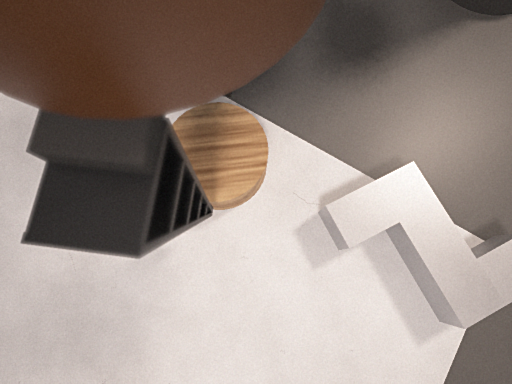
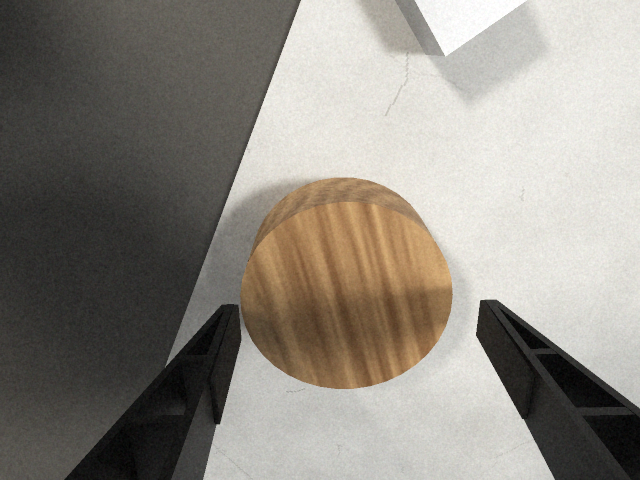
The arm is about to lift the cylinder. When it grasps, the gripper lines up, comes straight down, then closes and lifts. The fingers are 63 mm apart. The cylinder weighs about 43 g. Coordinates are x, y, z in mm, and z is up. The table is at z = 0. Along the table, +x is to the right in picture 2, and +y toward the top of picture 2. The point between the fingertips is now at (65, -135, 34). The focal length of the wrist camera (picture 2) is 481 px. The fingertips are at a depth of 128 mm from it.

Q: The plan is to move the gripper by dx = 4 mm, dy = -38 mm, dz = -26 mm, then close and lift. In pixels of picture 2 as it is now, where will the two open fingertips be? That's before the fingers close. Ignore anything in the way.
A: (269, 376) and (452, 372)

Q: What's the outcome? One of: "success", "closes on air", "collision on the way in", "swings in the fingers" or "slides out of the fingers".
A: closes on air

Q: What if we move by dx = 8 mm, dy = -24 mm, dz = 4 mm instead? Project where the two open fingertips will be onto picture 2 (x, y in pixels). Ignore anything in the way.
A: (270, 406) and (498, 401)

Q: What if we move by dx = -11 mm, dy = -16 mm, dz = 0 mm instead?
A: (203, 371) and (430, 367)
